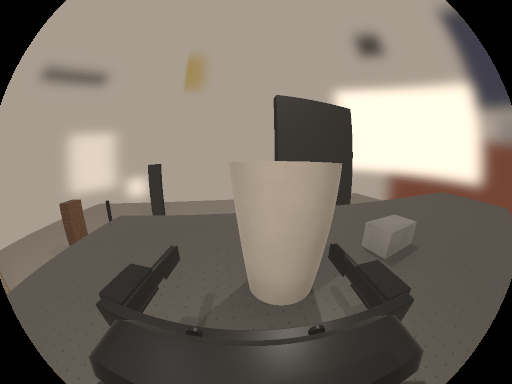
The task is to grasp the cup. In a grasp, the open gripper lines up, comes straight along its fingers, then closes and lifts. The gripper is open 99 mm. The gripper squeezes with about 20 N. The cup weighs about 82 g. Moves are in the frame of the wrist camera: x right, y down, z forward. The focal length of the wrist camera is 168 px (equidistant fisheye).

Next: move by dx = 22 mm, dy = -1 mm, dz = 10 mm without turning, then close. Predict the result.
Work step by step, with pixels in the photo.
Open fingertips: [214, 248] and [349, 241]
Their height above the table: 51 mm
Way in: clear.
The fingers overlap it by 13 mm from their tips.
They only catch its edge, so the first finger pushes it aside.
Answer: A finger catches its edge, and pushes it aside.

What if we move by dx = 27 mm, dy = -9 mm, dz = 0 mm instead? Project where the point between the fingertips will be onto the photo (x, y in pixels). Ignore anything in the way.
[297, 241]

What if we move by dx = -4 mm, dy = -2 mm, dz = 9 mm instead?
[247, 248]

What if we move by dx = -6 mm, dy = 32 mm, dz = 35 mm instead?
[248, 274]

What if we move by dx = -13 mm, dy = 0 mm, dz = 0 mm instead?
[232, 255]
